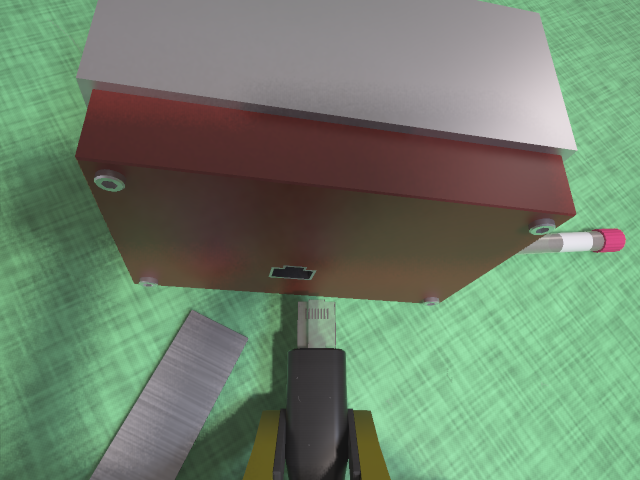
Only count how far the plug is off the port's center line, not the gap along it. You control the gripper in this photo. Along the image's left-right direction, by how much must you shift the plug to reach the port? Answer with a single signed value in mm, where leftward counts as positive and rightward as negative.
+7.9 mm
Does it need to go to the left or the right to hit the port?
left
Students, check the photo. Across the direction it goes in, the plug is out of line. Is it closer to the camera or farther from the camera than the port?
Farther
